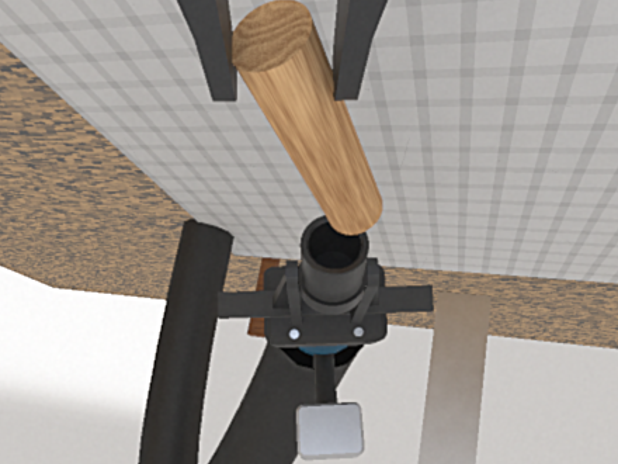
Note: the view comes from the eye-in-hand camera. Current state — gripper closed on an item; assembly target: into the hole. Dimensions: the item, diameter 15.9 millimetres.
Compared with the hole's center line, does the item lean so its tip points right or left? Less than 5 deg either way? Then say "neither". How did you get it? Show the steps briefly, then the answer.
Tip at (355, 208)
50 mm back along its center line: (291, 80)
If it were straight, that would be at (374, 66)
The difference has a component of 81.3 px left
At about 5.23 px/mm, that's 81.3 / 5.23 = 15.5 mm
Its back end leans asin(15.5 / 50) = 18° that way, so its tip points right
=> Right
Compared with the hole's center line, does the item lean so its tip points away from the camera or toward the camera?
Away
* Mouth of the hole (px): (334, 243)
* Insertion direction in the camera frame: [0.01, 0.36, 0.93]
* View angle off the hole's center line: 28 deg
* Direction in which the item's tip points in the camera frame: [0.32, 0.32, 0.89]
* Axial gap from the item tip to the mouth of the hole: 20.2 mm
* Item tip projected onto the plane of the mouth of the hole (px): (350, 243)
